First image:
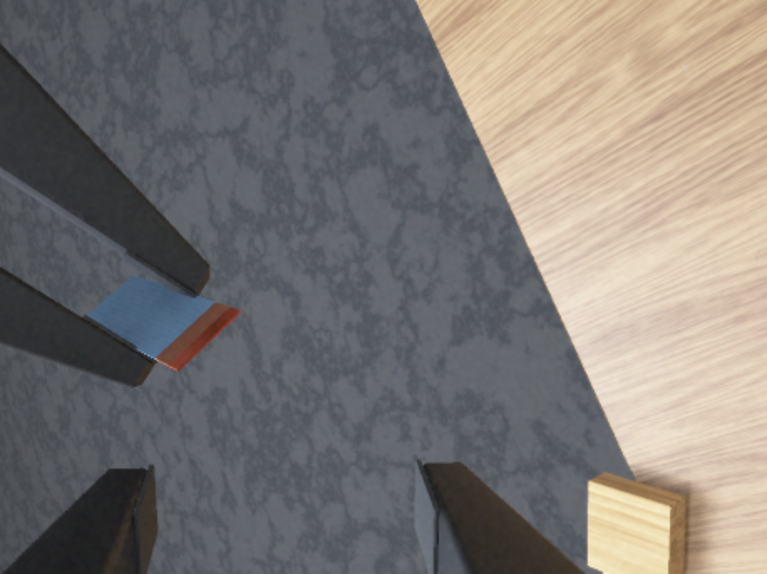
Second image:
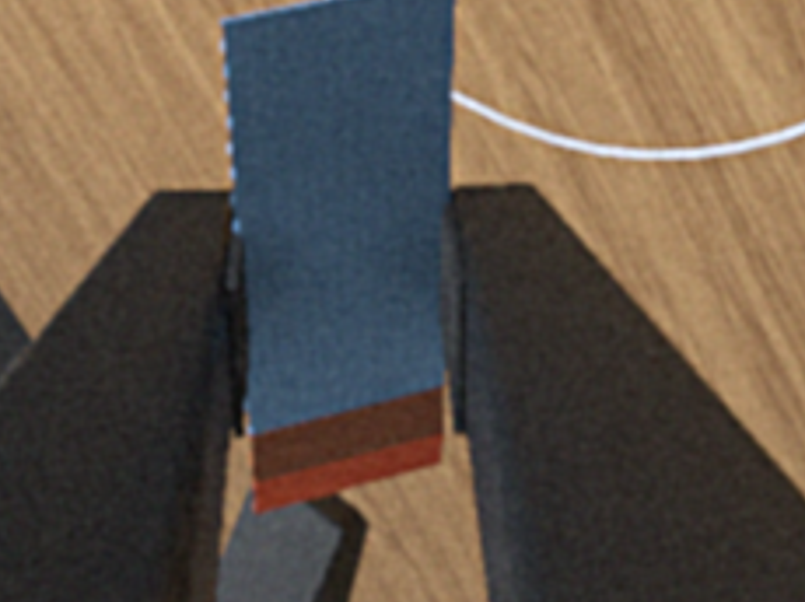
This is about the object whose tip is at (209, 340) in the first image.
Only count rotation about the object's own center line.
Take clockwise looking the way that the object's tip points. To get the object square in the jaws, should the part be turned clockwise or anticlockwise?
Clockwise

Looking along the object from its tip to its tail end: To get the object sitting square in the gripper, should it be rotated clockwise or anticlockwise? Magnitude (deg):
16.3° anticlockwise
